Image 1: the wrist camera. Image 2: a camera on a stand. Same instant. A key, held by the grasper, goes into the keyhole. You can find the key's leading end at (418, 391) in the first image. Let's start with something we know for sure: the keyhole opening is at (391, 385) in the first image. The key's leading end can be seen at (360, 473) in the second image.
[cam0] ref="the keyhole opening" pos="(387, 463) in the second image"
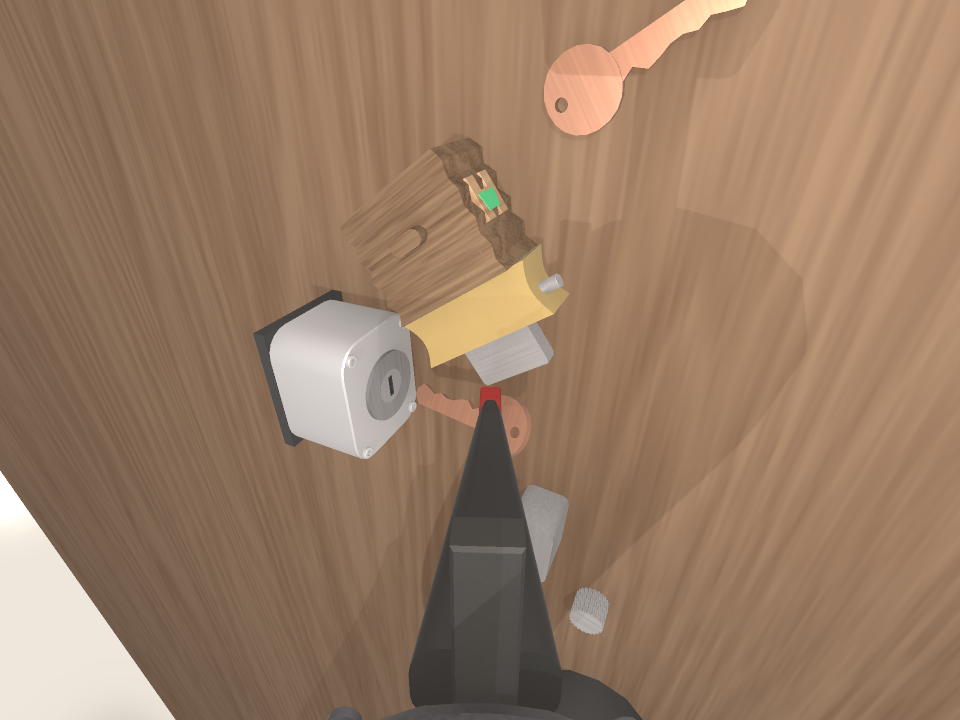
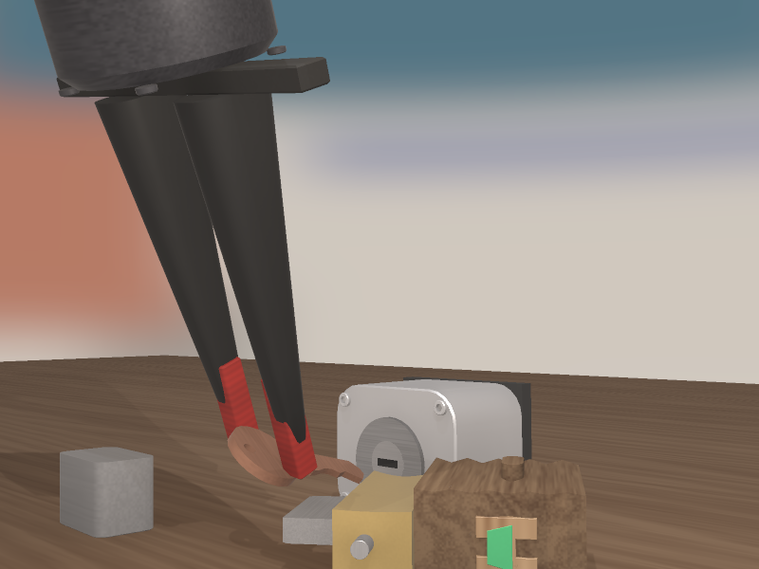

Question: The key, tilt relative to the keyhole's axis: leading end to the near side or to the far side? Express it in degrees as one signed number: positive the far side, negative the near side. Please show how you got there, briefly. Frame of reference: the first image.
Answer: If it were straight, the key would be seen about 62° from end-on
It's seen about 48° from end-on
Its back end leans 62 - 48 = 14° to the near side, so its leading end points to the far side
So: 14
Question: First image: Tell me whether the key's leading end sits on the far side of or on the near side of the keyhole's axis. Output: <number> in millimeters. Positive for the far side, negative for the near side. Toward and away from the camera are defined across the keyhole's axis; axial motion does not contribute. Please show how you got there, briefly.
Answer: The first image: leading end at (418, 391), keyhole at (391, 385)
The second image: leading end at (360, 473), keyhole at (387, 463)
Let g be the gap along the axis, d the offset away from the first image's camera, and s the offset downward in the first image
s ≈ -0.8 mm
In the first image it looks 11.6 mm out along the axis: 0.86 g + 0.52 d = 11.6
In the second image it looks 1.9 mm across the axis (down is positive): 0.6 d - 0.8 s = 1.9
Solving: g = 12.2 mm, d = 2.1 mm
So: 2.1
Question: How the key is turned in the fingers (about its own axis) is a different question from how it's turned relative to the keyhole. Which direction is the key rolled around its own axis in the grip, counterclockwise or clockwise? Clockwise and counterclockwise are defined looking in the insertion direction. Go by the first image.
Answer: Clockwise
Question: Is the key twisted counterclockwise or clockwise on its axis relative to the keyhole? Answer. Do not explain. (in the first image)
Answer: Clockwise
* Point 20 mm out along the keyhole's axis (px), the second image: (344, 470)
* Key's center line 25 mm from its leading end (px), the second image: (308, 464)
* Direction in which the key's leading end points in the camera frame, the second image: [0.62, 0.27, 0.74]
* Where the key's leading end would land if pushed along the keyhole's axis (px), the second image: (385, 469)
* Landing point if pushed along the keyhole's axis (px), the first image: (394, 384)
